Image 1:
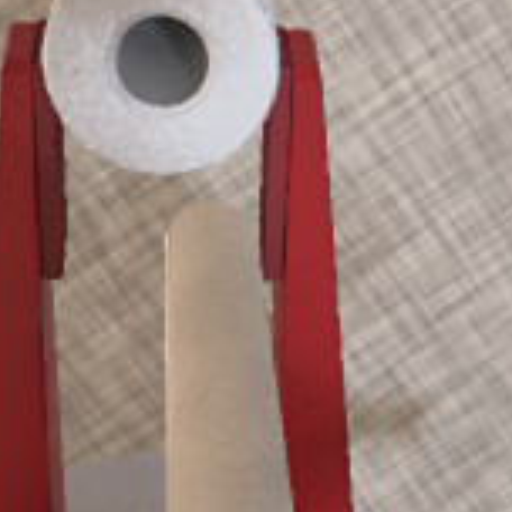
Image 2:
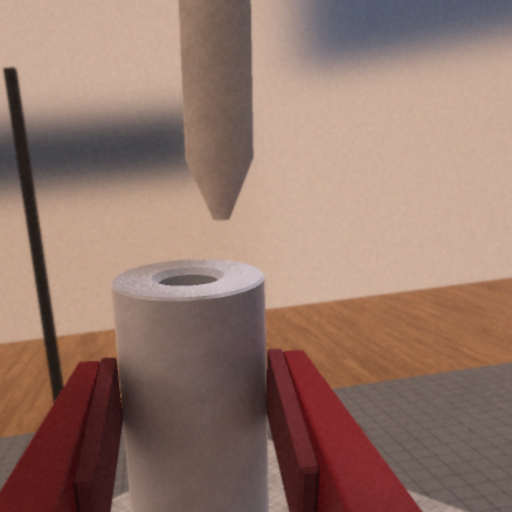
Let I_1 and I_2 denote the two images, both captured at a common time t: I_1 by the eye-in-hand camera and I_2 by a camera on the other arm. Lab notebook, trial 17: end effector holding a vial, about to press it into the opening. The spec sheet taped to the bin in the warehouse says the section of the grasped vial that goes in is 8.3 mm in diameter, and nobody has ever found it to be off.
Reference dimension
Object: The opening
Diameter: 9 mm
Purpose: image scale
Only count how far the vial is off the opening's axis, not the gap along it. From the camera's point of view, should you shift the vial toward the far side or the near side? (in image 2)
The far side
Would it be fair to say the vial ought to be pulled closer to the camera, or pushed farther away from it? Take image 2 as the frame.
pushed
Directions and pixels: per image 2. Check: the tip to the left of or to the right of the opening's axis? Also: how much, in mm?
right, 4.9 mm
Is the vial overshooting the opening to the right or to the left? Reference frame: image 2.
right
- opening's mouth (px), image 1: [162, 64]
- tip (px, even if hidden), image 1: [210, 215]
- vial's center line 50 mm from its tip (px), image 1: [227, 474]
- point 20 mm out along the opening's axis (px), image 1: [160, 130]
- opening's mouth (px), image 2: [188, 276]
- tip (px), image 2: [221, 219]
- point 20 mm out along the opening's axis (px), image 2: [180, 137]
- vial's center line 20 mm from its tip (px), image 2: [216, 49]
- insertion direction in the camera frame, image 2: [0.04, 0.97, 0.26]
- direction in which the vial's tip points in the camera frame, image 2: [0.03, 0.97, 0.25]
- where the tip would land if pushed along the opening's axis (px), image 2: [224, 296]
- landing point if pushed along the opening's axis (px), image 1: [208, 178]
